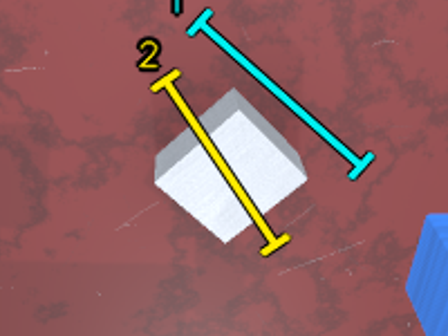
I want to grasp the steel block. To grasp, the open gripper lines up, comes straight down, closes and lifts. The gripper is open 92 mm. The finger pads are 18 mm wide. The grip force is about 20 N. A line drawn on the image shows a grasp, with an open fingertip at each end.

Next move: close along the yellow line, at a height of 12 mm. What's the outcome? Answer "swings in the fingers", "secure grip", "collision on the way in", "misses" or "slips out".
secure grip
